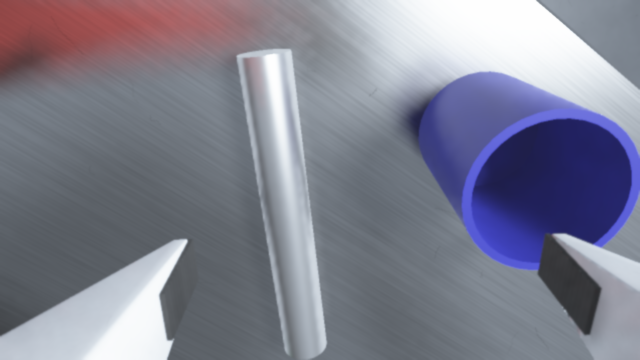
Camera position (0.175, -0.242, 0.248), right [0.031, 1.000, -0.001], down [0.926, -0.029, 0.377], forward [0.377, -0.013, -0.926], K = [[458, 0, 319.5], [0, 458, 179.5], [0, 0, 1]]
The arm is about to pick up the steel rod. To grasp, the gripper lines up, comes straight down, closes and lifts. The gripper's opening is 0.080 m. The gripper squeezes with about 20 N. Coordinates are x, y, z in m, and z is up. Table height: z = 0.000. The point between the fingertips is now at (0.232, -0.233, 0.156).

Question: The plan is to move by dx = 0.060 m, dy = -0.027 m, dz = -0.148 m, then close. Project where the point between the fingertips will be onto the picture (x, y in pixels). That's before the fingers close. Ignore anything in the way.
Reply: (296, 210)

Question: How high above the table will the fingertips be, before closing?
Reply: 0.008 m

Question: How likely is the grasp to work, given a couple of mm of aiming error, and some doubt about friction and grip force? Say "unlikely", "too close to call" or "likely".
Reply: likely

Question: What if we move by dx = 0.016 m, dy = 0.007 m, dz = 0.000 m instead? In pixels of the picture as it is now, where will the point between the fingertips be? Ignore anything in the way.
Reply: (396, 313)

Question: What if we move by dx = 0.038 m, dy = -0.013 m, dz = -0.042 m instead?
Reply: (317, 288)

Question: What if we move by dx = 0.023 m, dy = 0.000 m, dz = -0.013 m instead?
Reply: (362, 304)

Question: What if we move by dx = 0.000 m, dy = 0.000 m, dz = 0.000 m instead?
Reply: (367, 255)

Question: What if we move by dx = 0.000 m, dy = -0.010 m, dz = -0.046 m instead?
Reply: (324, 182)

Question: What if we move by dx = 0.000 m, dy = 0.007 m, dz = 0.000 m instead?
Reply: (397, 255)

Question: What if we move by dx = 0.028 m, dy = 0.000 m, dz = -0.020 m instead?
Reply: (359, 302)
